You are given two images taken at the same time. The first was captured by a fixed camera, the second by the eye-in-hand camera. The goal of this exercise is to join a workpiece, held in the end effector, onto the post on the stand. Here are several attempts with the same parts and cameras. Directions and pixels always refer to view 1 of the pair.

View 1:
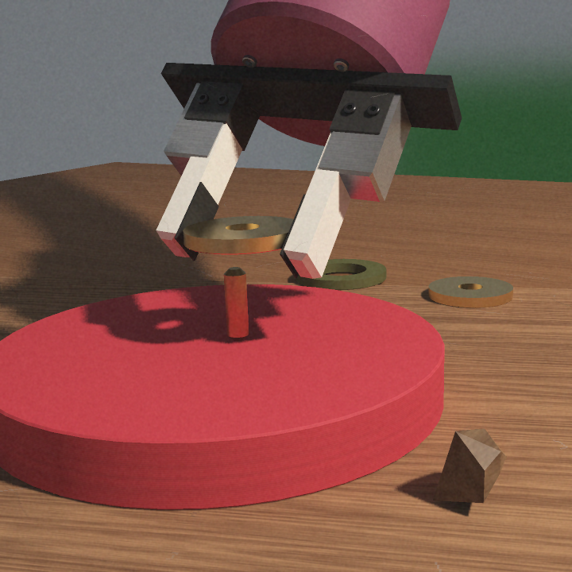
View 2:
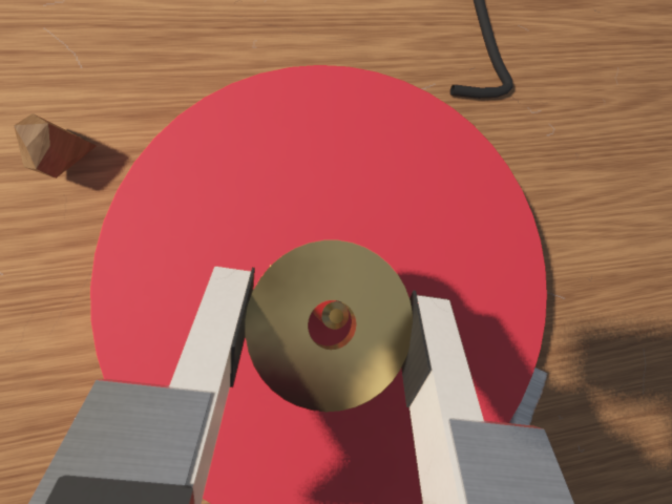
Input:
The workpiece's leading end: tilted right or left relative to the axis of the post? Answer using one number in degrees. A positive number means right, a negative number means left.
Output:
0
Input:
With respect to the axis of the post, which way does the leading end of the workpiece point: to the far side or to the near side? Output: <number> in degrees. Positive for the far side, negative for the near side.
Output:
0
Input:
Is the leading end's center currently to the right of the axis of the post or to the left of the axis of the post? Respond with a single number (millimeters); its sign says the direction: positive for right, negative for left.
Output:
3.3
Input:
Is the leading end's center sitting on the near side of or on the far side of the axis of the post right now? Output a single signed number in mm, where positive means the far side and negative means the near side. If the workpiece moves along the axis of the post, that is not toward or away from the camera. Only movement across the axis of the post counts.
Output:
-1.1
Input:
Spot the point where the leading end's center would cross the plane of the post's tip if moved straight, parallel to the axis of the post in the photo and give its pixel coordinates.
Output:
(244, 268)
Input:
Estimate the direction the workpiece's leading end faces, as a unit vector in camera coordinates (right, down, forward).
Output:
[0.04, 0.96, 0.26]

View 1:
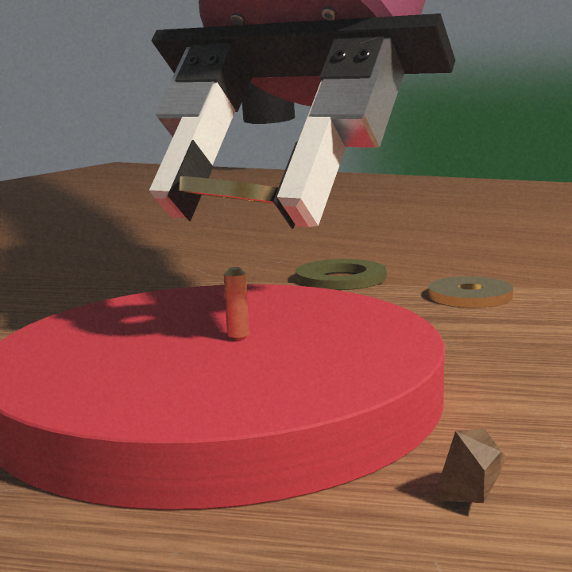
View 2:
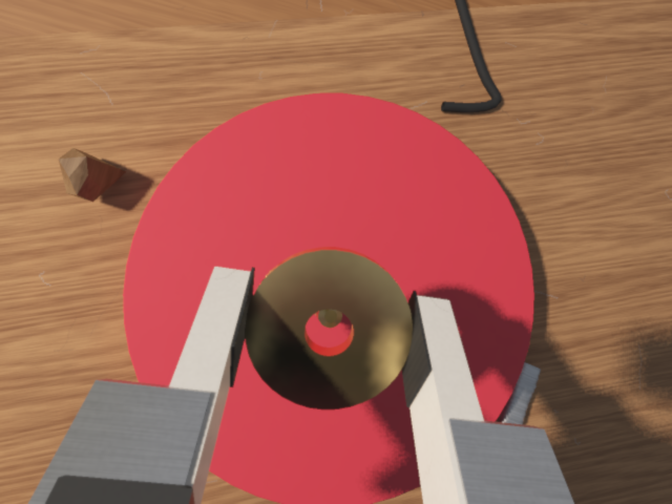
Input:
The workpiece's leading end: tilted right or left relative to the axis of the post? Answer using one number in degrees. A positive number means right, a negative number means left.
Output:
-10
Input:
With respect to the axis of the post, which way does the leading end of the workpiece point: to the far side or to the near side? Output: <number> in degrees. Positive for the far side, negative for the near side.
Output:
-10
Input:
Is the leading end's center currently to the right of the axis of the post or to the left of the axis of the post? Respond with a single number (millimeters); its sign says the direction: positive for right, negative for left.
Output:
2.5
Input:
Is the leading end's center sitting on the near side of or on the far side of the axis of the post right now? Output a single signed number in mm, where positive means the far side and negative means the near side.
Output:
-1.5
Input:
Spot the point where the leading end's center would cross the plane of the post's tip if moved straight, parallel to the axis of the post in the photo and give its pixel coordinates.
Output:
(242, 269)
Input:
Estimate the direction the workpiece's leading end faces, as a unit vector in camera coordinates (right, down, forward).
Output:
[-0.12, 0.99, 0.08]

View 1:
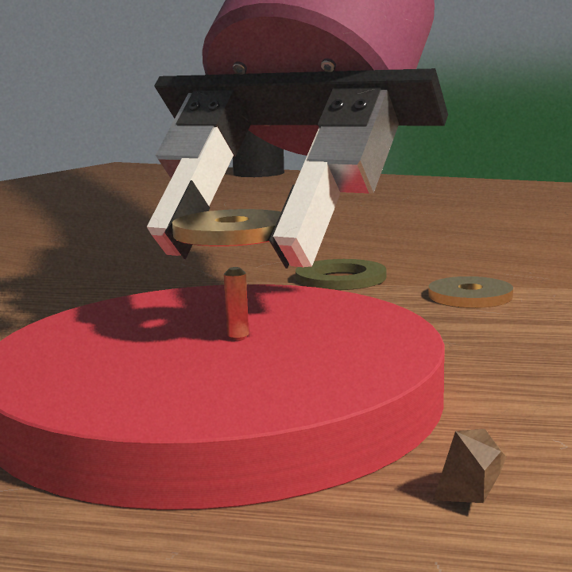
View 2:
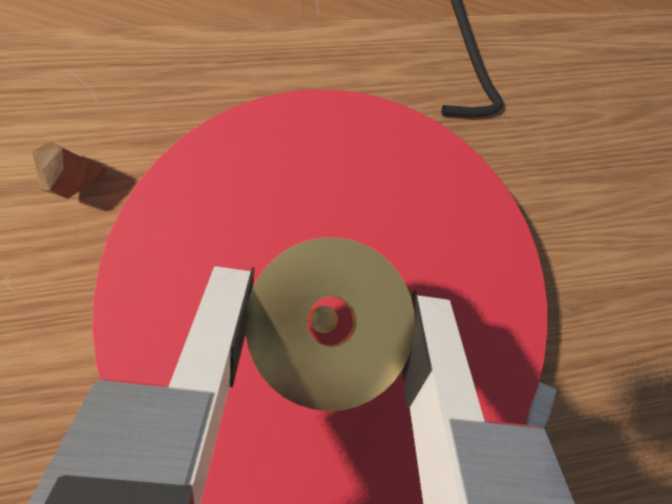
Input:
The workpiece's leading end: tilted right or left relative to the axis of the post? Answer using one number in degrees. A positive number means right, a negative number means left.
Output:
0
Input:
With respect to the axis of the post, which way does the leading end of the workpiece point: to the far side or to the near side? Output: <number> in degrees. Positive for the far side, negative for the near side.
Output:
0
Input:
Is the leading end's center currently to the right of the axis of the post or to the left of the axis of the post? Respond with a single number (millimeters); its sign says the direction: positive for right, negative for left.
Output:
0.0
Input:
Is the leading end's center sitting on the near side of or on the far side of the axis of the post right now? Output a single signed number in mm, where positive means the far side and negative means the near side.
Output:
0.0
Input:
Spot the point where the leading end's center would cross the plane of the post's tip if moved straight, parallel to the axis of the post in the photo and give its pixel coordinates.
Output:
(234, 268)
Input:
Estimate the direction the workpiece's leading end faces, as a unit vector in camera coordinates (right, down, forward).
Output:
[0.03, 0.96, 0.26]
